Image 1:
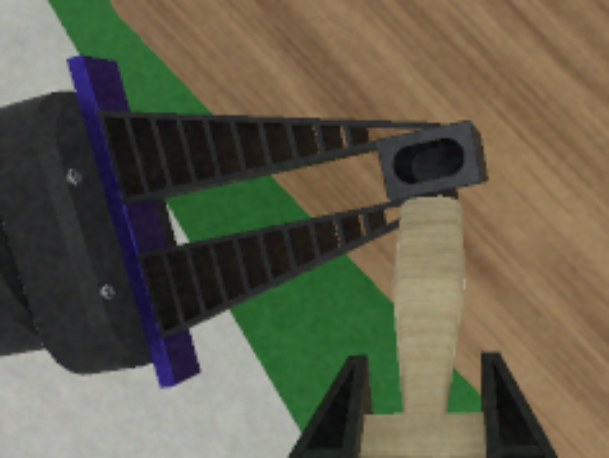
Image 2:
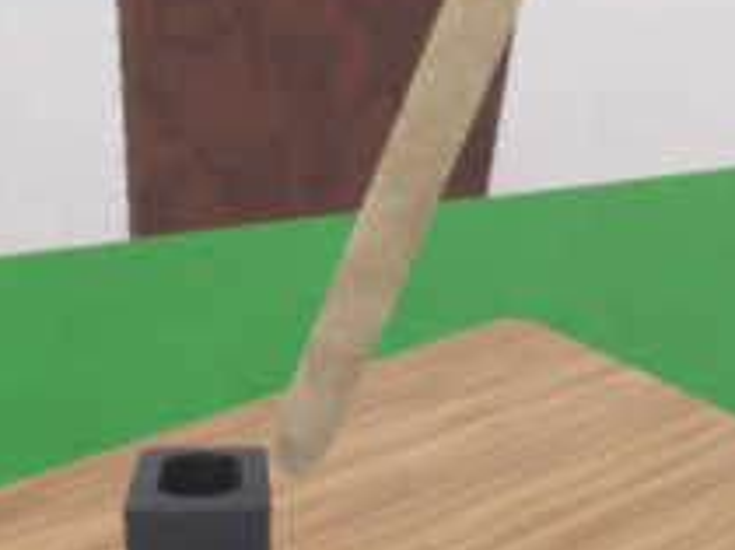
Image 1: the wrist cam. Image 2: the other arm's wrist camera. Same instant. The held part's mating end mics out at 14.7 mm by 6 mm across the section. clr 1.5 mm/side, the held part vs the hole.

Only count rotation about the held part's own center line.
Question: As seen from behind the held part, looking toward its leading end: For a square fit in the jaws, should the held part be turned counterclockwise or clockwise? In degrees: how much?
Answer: 0 degrees
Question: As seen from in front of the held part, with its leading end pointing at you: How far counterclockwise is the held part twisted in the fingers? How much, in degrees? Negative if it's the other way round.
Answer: 0
